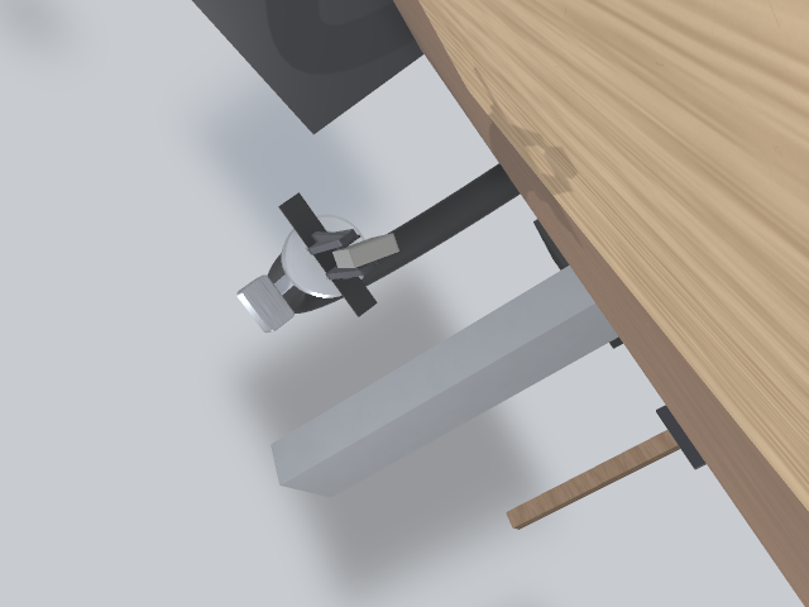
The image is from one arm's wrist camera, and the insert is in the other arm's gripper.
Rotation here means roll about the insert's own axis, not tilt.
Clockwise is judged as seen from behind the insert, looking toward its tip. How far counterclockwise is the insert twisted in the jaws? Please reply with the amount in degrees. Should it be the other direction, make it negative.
16

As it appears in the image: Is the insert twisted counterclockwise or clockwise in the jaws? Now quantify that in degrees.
clockwise, 16°

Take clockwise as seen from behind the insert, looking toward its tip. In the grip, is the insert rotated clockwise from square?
no
